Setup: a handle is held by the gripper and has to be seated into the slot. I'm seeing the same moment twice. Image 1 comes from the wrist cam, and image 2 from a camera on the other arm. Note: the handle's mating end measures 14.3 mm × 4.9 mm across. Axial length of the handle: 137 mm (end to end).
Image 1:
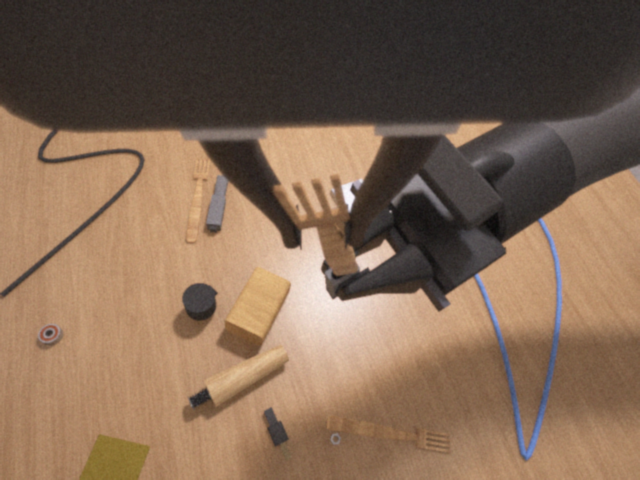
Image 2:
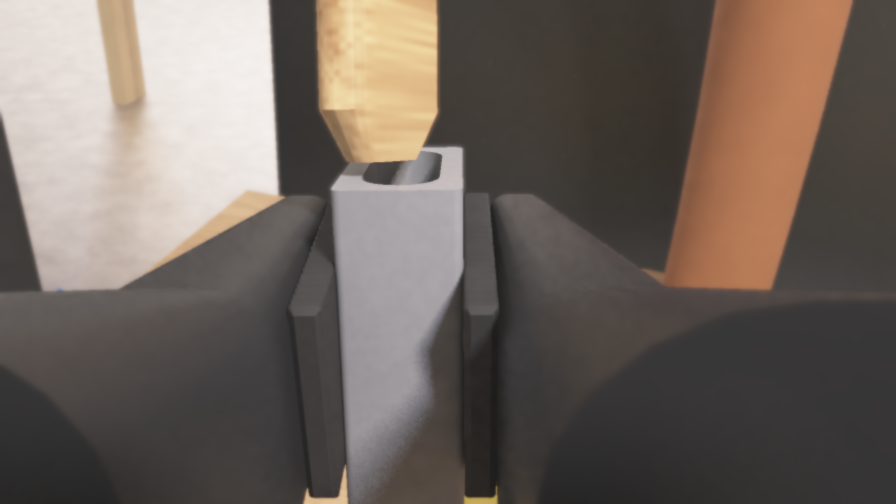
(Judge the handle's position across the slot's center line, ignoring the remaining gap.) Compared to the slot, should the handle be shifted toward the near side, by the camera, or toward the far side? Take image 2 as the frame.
Toward the far side, 1.3 mm.

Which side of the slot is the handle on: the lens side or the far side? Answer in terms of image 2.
the lens side

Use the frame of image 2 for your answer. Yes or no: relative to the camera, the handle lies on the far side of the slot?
No

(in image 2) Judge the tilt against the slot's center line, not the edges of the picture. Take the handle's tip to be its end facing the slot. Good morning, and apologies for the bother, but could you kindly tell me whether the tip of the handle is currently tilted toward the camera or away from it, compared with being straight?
Toward

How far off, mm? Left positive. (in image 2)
1.8 mm

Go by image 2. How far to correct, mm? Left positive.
-1.8 mm

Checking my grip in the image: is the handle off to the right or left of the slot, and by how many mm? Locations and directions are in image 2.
Left, 1.8 mm
